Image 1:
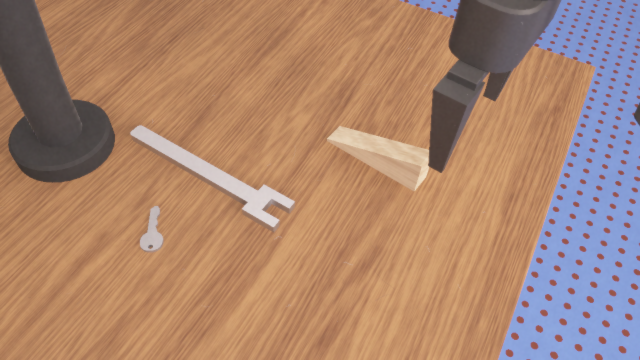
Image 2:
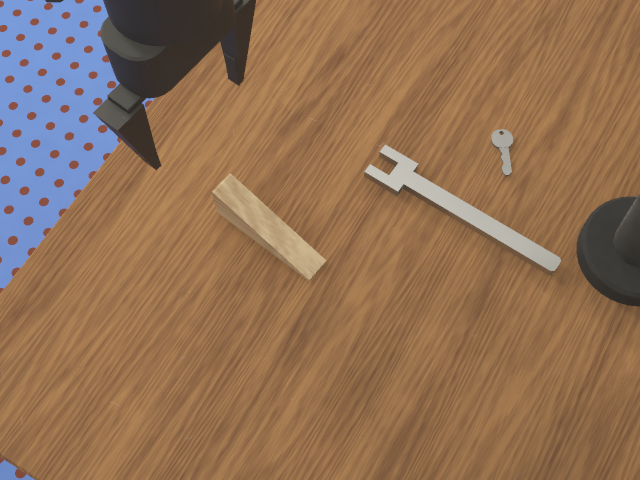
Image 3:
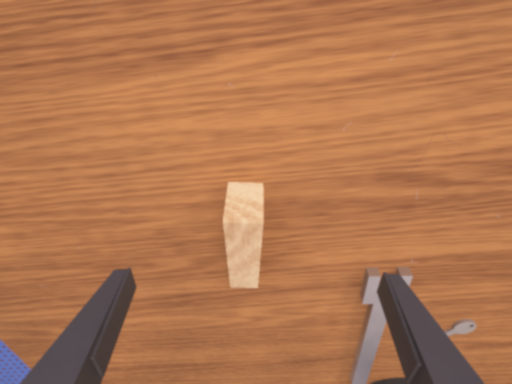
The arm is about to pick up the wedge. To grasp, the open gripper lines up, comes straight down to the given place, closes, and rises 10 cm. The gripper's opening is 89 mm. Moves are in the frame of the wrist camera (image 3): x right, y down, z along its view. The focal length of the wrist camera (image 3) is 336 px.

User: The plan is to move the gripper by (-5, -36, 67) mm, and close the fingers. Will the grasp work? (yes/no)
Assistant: no
